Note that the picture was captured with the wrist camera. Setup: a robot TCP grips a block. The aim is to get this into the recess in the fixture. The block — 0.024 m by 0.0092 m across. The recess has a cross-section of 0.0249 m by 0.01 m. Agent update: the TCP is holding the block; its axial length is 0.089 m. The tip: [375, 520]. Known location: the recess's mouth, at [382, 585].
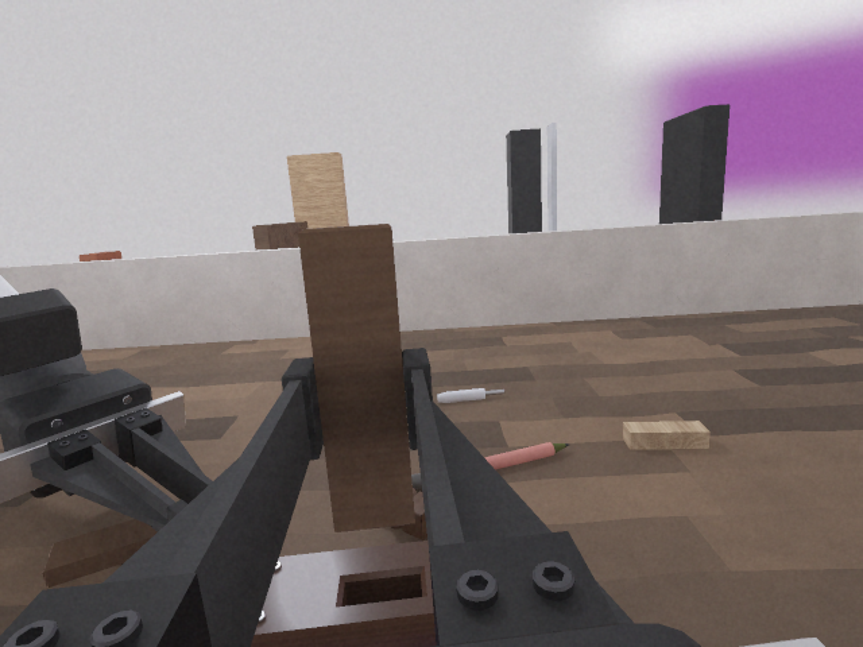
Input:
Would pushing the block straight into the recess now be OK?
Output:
Yes. It's lined up and straight, so push it straight in.
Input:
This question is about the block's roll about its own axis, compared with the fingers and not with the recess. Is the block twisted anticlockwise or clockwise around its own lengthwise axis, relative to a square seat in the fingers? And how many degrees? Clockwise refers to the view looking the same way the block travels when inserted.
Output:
0 degrees
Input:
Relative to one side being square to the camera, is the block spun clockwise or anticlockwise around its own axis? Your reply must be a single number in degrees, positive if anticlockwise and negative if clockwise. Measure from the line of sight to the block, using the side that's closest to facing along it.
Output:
-5
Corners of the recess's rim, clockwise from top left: [344, 578], [420, 569], [422, 593], [341, 602]
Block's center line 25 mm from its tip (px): [368, 446]
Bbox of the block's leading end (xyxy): [338, 510, 412, 532]
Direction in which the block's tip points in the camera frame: [0.06, 0.97, 0.22]
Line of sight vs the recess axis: 49 degrees
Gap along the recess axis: 23.3 mm
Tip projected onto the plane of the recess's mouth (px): [382, 585]
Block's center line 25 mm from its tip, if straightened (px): [368, 446]
